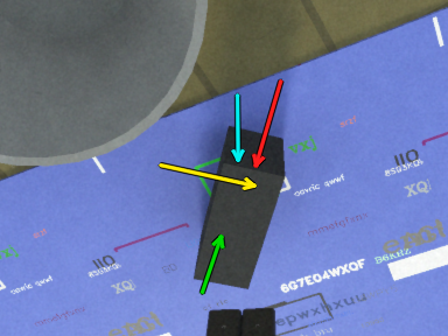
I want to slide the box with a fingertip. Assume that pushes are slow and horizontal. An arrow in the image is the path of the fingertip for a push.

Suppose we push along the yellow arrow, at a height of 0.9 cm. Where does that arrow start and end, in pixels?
From (160, 165) to (254, 185)

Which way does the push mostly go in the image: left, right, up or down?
right

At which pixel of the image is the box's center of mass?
(238, 208)

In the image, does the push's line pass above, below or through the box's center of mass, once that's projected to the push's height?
Above it

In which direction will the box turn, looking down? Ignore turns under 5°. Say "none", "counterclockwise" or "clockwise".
clockwise
